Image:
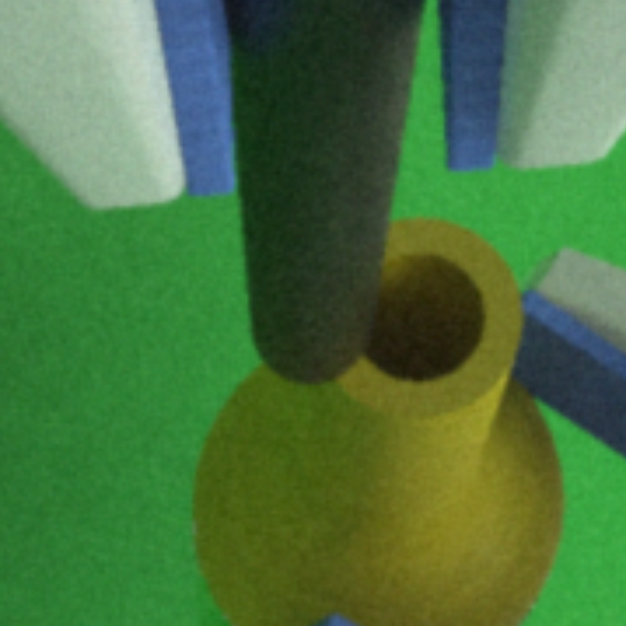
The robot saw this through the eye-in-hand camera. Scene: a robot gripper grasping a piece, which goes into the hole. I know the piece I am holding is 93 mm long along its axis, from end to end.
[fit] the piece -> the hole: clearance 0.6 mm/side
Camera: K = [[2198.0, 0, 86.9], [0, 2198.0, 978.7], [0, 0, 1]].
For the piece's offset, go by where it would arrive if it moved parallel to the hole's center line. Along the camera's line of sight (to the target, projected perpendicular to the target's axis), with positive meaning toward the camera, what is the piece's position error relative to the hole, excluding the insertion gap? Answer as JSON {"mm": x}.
{"mm": 3.5}

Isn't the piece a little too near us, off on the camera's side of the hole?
Yes

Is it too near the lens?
Yes

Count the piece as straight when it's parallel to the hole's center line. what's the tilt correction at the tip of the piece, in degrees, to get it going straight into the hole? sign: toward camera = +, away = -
+9°

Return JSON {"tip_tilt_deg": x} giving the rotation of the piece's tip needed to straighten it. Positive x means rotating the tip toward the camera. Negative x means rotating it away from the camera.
{"tip_tilt_deg": 9}

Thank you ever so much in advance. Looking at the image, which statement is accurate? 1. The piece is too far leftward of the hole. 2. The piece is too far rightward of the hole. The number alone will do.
1
